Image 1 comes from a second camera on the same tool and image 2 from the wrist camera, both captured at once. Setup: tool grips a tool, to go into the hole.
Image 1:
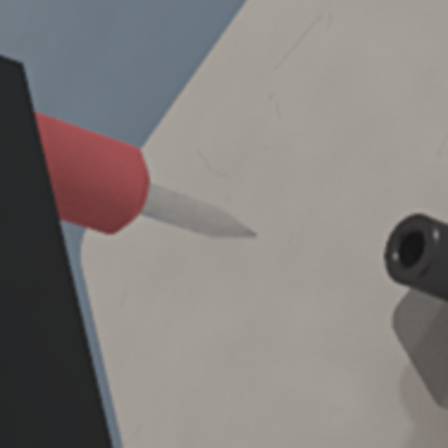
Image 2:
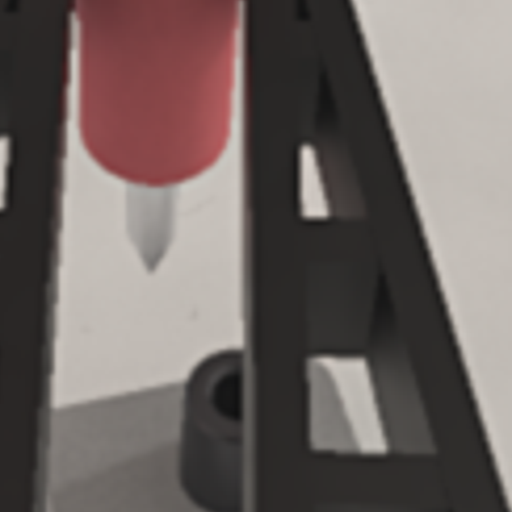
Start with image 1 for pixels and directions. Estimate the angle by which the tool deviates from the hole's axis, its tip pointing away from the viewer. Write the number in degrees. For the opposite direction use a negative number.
0
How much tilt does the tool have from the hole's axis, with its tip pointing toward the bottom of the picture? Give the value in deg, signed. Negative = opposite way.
-1
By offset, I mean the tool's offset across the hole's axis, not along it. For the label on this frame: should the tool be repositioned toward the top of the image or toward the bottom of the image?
Top
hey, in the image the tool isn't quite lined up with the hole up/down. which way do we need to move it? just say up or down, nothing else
up
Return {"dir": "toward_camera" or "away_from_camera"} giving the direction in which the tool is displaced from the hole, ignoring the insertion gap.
{"dir": "away_from_camera"}
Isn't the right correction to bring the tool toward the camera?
Yes
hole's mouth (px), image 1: (408,248)
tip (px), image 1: (256,236)
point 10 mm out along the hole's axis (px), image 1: (353,227)
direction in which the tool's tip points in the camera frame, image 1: [0.91, 0.31, 0.29]
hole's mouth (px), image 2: (238,393)
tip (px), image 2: (150,270)
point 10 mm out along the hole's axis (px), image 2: (245,339)
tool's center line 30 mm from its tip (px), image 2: (156,71)
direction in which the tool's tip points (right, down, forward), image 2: [0.00, 0.68, 0.73]
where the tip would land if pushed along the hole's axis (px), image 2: (143,380)
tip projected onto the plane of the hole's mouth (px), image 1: (363,275)
